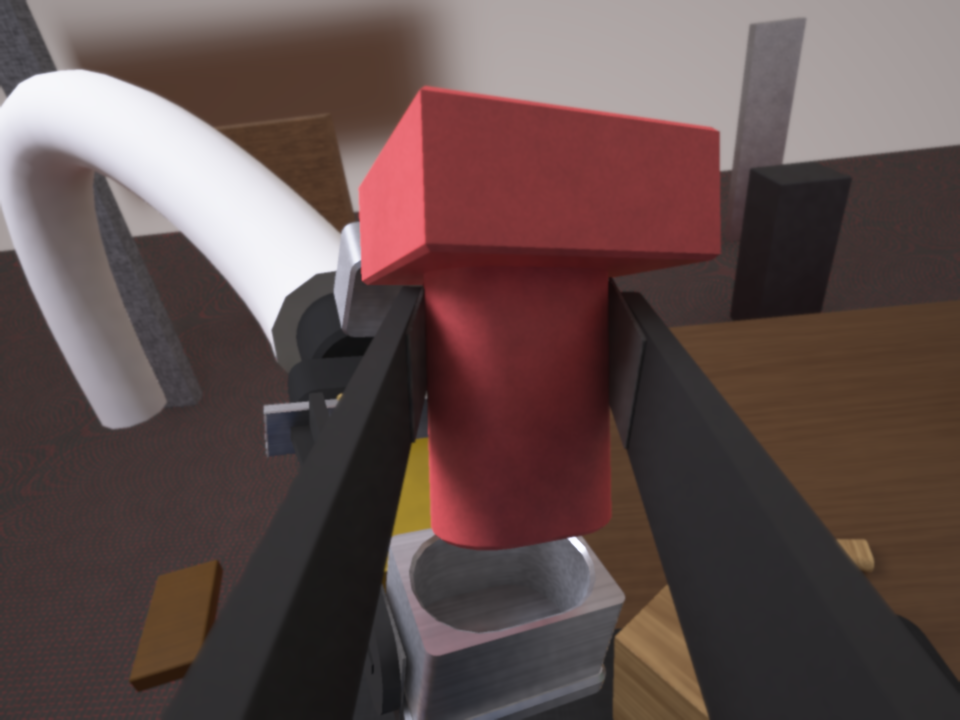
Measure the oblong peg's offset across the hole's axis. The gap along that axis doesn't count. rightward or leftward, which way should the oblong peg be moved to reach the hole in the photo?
leftward
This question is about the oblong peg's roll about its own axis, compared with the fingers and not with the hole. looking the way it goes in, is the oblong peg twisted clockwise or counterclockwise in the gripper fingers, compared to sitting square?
counterclockwise
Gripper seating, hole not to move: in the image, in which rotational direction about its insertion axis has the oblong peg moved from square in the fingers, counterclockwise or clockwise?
Counterclockwise
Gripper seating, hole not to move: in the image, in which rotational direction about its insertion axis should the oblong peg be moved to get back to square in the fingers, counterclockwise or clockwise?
Clockwise
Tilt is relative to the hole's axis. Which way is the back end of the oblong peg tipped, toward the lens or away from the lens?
Away from the lens
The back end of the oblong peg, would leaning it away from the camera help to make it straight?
No
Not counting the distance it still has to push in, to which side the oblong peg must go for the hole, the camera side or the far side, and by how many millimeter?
To the far side, 3 mm.
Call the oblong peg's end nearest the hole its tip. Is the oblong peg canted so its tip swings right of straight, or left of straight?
Right
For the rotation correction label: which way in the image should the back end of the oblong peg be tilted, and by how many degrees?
Right, 13°
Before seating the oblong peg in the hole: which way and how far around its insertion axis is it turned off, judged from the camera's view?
clockwise 2°
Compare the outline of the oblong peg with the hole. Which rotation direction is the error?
Clockwise
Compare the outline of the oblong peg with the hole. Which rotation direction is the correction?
Counterclockwise
